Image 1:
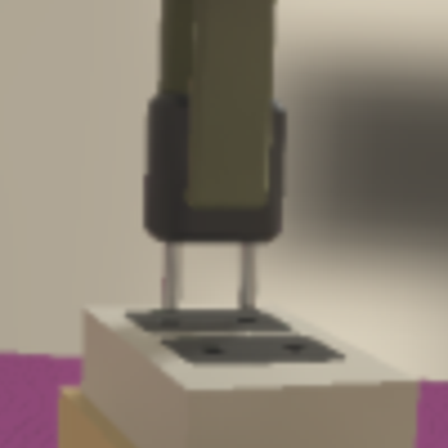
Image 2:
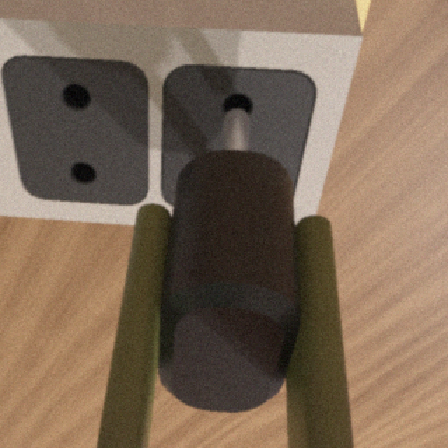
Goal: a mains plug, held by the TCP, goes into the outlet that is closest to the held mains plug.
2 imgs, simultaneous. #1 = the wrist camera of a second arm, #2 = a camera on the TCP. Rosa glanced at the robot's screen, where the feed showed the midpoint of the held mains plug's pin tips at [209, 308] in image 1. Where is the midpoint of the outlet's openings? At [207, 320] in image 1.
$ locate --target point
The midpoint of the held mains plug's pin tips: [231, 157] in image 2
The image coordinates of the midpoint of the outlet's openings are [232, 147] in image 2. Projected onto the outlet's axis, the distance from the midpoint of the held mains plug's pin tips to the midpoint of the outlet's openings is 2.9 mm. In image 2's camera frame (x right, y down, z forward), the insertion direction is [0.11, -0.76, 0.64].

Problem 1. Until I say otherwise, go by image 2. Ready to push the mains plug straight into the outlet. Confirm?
Yes. It's lined up and straight, so slide it straight in.
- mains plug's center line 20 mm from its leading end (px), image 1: [212, 225]
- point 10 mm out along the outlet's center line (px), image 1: [209, 279]
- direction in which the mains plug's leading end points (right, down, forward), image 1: [-0.05, 0.99, 0.14]
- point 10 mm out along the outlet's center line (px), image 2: [231, 179]
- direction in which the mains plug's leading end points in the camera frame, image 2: [0.11, -0.76, 0.64]
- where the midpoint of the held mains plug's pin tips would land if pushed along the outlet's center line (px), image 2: [232, 148]
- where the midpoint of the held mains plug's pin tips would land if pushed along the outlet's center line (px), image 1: [208, 320]
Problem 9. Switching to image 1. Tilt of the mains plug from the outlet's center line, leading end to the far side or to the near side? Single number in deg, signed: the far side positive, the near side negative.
-0.1
